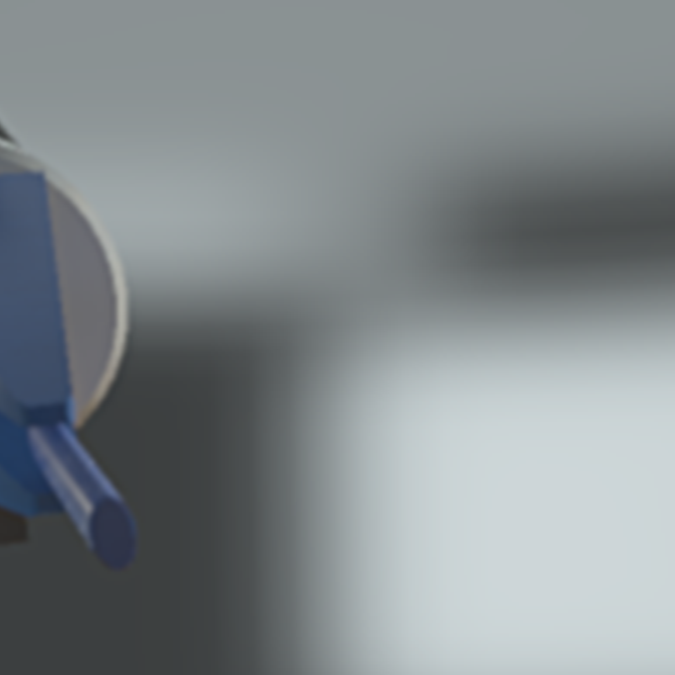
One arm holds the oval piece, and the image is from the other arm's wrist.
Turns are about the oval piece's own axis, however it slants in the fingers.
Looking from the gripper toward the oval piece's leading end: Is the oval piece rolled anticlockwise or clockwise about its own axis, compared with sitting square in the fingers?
clockwise

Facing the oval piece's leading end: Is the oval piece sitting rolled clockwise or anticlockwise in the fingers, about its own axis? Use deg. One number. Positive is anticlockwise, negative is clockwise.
7

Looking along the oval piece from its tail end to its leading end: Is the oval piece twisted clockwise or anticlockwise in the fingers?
clockwise
